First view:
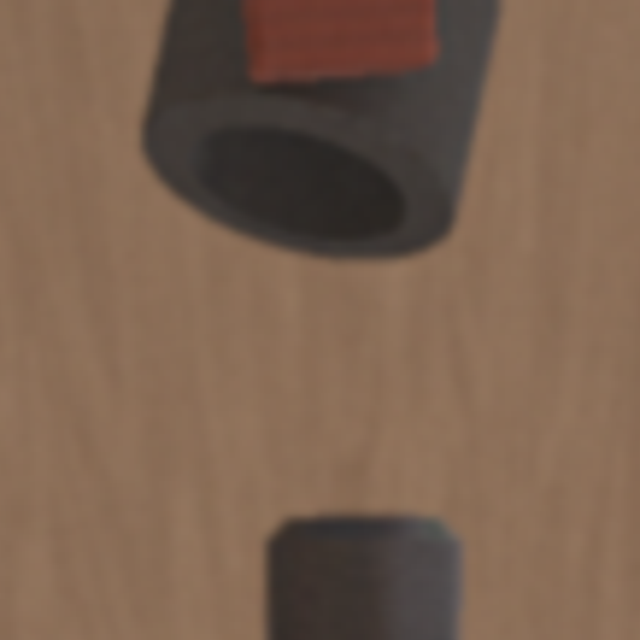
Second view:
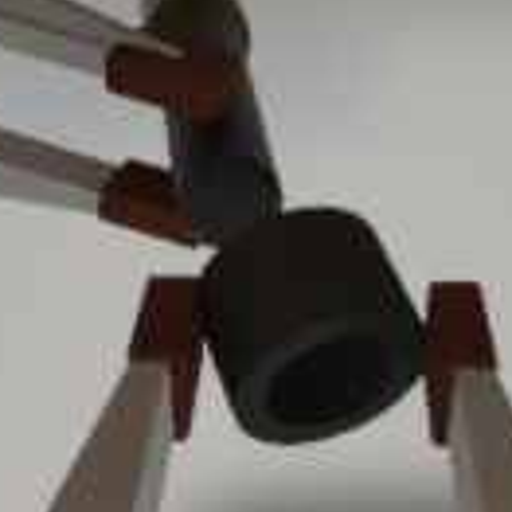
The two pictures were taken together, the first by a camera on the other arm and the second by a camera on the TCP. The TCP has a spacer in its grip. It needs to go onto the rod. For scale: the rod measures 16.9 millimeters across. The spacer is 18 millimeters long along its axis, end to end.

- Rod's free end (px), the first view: (363, 516)
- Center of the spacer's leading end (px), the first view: (298, 187)
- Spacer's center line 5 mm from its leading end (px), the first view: (311, 127)
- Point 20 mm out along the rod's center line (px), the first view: (363, 259)
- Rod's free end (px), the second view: (231, 210)
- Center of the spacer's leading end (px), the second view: (287, 279)
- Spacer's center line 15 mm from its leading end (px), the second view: (326, 365)
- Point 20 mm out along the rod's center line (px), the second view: (246, 284)
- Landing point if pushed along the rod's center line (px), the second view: (262, 181)
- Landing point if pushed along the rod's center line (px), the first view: (301, 517)

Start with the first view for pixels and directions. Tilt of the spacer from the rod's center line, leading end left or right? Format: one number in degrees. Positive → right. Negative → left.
-12.4

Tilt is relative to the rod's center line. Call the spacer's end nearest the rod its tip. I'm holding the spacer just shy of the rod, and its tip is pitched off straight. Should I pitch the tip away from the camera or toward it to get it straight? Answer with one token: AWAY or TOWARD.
AWAY

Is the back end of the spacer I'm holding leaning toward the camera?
No.

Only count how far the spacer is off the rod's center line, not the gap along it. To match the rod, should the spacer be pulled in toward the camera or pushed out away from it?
Pulled in

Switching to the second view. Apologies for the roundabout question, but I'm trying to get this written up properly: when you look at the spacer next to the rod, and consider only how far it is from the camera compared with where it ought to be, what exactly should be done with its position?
Move it farther from the camera

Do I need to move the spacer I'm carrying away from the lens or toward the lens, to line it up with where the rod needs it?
I need to move it away from the lens.
